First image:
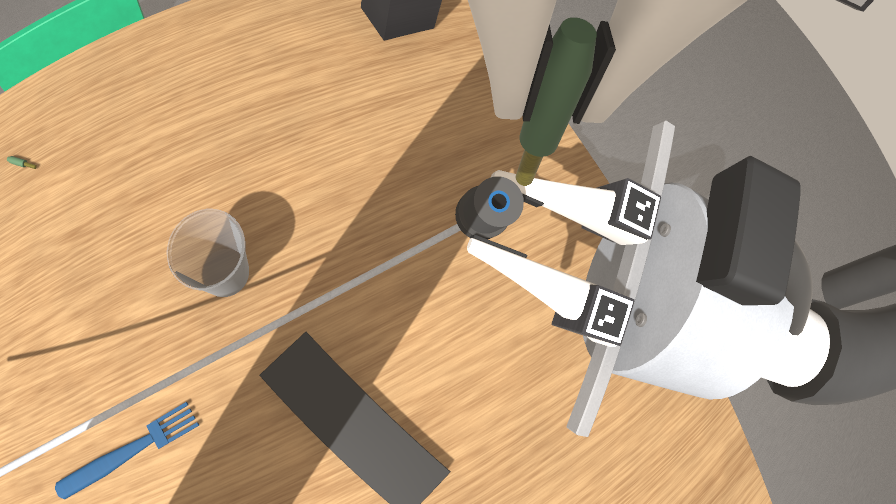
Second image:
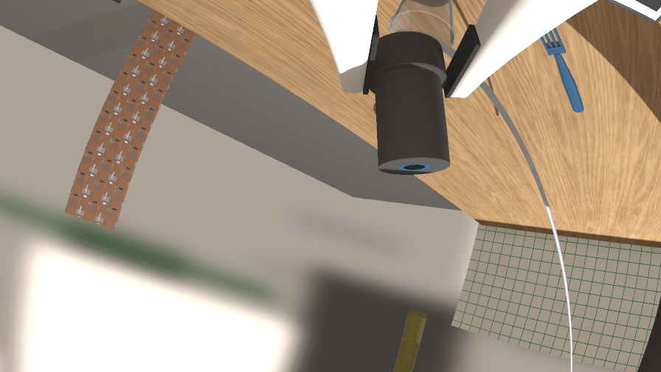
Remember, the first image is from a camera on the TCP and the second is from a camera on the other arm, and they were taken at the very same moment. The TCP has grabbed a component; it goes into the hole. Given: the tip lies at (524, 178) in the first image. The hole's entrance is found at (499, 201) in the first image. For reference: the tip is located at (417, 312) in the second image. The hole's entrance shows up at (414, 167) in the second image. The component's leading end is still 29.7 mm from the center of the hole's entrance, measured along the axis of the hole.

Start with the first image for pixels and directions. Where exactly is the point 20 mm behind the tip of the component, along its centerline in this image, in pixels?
(541, 134)
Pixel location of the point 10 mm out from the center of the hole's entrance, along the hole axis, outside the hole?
(508, 195)
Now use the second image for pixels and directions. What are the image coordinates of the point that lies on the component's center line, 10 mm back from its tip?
(407, 354)
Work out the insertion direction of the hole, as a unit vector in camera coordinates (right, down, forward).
[0.00, -0.98, 0.18]
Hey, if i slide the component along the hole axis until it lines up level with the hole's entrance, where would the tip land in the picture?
(415, 168)
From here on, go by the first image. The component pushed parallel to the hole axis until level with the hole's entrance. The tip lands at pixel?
(493, 201)
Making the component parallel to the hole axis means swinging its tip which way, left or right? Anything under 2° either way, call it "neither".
left
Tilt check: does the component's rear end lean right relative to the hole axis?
no
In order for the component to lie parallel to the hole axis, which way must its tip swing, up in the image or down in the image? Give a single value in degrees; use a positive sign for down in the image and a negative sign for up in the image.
-11.5
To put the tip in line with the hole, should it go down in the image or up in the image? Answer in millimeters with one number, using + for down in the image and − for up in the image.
-0.1
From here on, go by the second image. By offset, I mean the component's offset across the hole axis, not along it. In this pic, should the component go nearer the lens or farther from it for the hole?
Nearer
